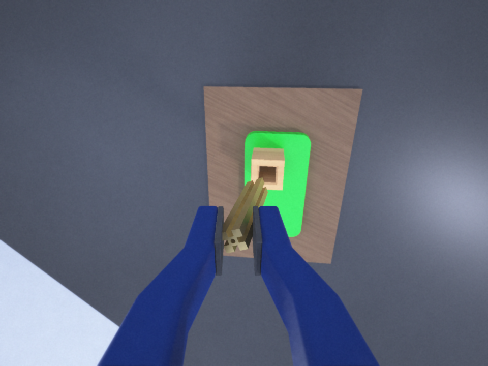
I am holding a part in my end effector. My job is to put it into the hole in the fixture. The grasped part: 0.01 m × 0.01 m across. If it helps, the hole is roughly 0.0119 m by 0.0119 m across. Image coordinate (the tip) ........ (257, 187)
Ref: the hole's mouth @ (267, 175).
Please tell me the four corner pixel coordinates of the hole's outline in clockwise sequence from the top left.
(258, 166), (276, 167), (275, 183), (258, 182)
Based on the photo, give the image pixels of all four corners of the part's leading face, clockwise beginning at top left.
(247, 181), (262, 177), (268, 192), (252, 196)
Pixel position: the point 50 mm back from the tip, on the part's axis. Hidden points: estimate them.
(238, 228)
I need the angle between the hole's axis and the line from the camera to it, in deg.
23°
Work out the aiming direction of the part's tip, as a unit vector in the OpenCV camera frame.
[0.23, -0.37, 0.90]
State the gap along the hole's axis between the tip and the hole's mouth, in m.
0.0212 m
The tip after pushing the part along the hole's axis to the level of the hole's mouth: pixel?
(259, 173)
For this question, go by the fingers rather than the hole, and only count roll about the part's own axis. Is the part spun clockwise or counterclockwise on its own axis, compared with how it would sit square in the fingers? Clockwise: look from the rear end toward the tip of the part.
Counterclockwise
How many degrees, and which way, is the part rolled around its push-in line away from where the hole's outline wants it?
23° counterclockwise.
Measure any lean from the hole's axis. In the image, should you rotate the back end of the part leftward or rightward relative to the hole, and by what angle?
Rightward, 7°
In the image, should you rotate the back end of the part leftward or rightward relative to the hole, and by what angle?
Rightward, 7°
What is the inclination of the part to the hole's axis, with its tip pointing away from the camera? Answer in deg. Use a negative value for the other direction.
3
